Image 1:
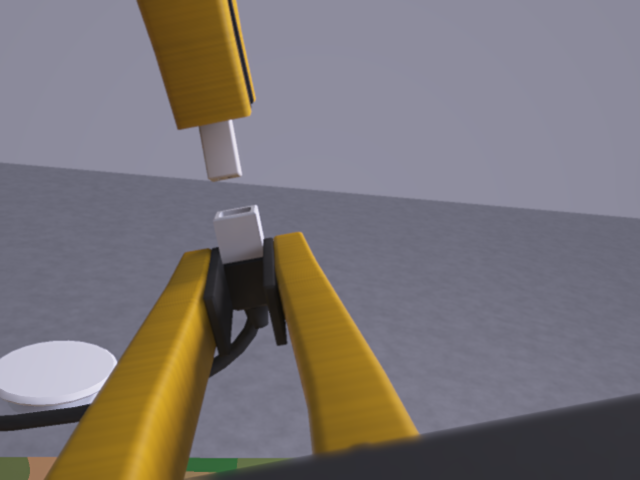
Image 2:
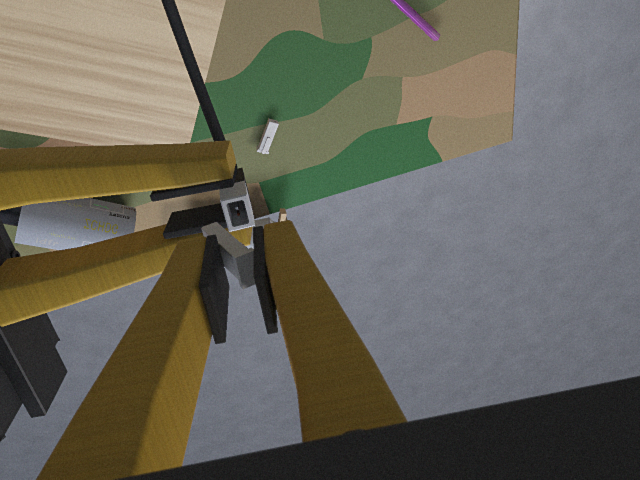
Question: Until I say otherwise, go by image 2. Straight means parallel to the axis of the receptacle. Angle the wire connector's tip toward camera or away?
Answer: toward

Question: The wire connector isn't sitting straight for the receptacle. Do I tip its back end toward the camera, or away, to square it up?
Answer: Away

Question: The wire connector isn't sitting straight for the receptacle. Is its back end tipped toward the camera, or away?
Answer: Toward

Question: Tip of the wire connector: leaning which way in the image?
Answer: Left

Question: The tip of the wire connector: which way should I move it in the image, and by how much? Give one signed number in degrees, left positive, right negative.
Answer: -20°

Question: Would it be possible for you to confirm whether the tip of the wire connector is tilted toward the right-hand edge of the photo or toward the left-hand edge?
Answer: It is tilted toward the left-hand edge.

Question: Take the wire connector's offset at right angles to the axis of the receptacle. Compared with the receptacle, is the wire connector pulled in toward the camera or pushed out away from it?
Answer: Pushed out

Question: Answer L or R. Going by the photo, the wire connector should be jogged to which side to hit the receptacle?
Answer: R

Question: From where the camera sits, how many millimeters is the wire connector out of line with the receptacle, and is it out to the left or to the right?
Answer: 7 mm, to the left

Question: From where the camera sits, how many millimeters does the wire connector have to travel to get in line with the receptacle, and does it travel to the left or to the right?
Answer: 7 mm, to the right
